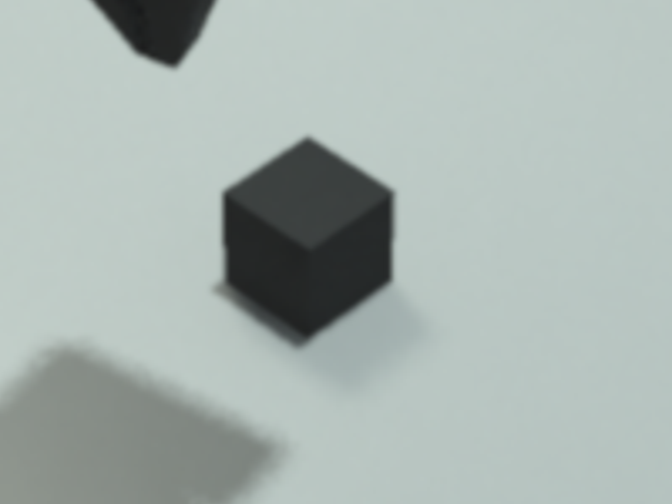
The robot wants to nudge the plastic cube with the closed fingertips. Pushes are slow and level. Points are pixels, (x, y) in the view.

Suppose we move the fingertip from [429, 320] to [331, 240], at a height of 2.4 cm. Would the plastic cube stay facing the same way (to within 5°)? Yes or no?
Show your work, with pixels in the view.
In the view, it goes mostly left.
The center of mass is at [308, 237]. Projected to the push's height, it's at [308, 221].
The push's line passes through the center of mass.
Pushing left, through the center of mass, slides it with almost no turn.
Answer: Yes
